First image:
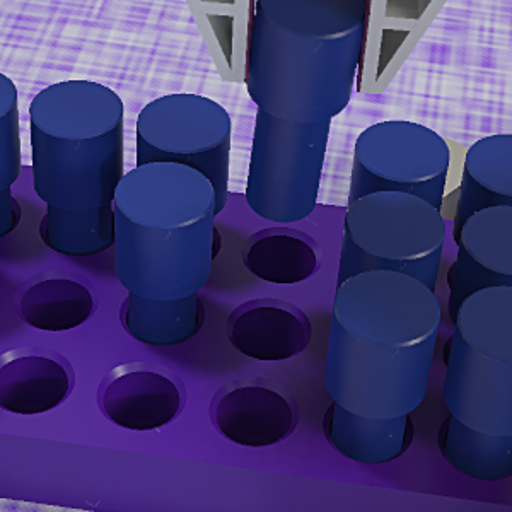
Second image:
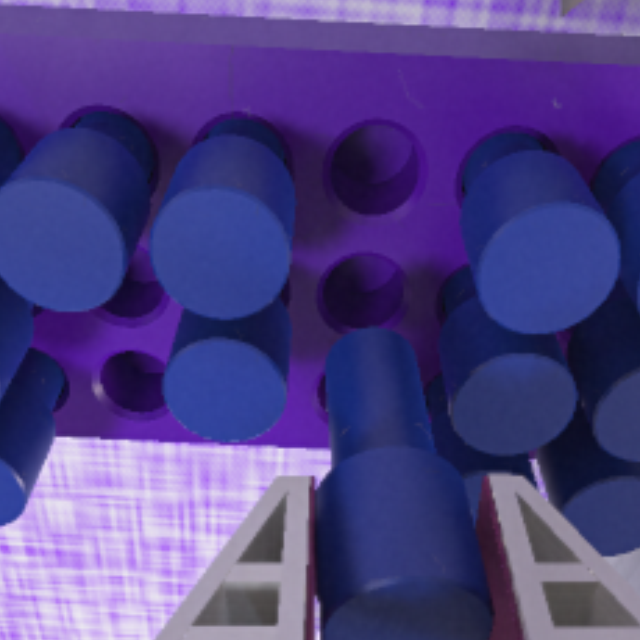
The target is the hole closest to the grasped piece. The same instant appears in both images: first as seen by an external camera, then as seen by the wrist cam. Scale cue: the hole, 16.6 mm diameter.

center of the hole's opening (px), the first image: (269, 328)
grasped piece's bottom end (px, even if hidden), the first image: (280, 201)
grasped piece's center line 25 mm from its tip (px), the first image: (293, 116)
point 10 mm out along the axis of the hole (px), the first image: (271, 297)
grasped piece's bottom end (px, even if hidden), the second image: (369, 361)
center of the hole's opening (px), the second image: (363, 297)
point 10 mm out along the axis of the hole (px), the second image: (364, 321)
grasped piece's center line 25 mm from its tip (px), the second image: (383, 462)
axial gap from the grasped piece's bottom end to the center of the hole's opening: 33.8 mm
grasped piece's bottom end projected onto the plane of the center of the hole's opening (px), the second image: (364, 270)
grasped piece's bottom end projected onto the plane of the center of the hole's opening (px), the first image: (270, 310)

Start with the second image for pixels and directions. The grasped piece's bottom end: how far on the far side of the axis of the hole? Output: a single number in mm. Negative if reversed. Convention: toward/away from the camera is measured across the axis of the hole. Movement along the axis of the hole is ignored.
-5.9

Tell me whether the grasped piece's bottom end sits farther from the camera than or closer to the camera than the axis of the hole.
closer

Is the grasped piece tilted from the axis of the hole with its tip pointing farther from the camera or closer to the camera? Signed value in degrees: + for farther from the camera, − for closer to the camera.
-4.1

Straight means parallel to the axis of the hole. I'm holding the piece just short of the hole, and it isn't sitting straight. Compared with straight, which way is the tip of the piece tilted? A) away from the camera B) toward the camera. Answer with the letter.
B

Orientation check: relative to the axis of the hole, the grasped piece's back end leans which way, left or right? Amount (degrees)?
2.7° right

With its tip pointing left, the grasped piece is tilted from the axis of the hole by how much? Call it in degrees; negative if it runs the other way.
2.7
